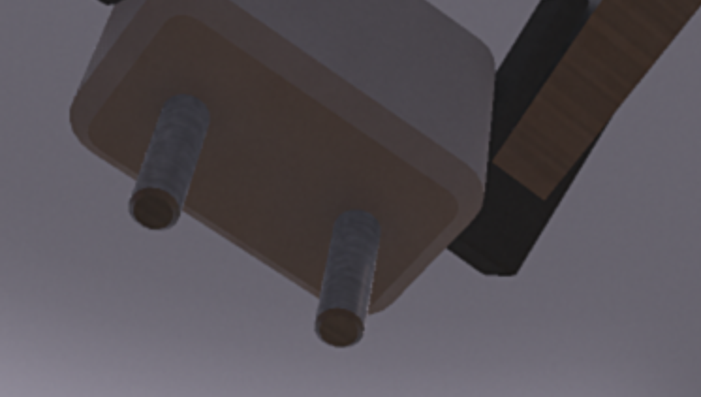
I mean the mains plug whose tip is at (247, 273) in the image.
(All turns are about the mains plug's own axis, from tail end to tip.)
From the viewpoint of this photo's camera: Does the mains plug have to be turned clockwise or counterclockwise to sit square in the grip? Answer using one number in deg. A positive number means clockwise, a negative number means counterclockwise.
2

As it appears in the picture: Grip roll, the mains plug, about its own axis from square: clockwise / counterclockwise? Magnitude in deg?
2° counterclockwise

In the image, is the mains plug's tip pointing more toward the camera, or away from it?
Toward
